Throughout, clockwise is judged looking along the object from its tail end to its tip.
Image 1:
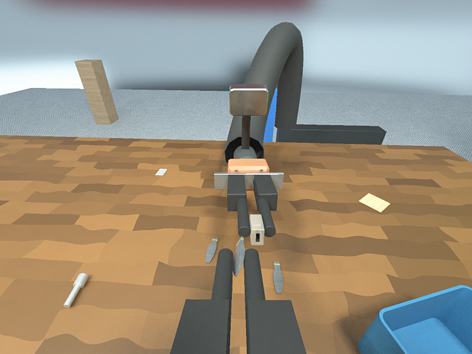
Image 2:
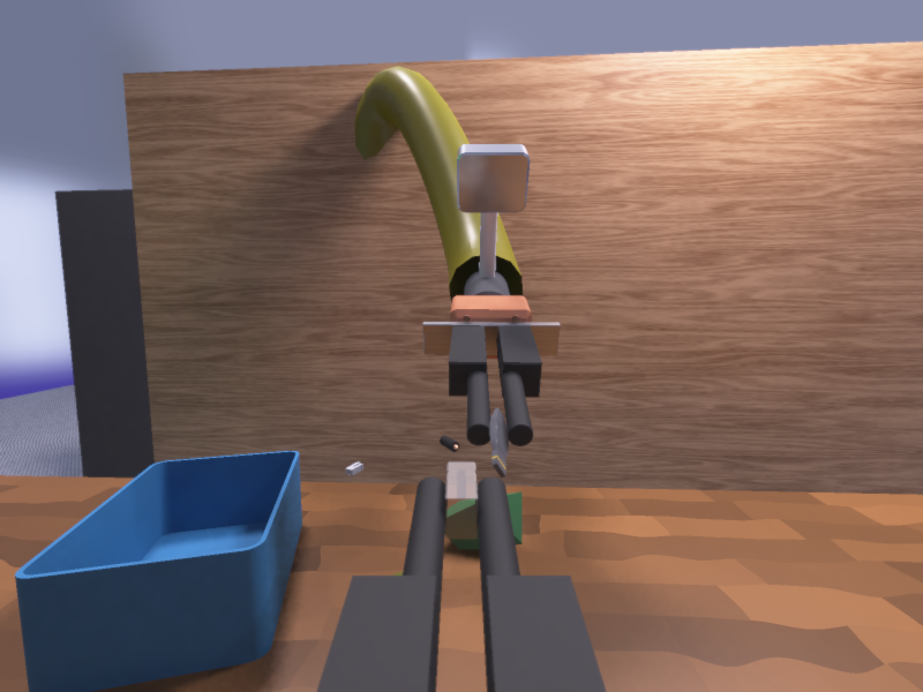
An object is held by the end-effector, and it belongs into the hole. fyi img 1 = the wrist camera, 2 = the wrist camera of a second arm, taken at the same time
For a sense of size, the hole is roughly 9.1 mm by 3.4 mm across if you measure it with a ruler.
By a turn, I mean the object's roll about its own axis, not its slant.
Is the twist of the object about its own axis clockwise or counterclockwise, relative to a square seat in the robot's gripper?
Clockwise
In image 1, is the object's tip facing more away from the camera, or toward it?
Away
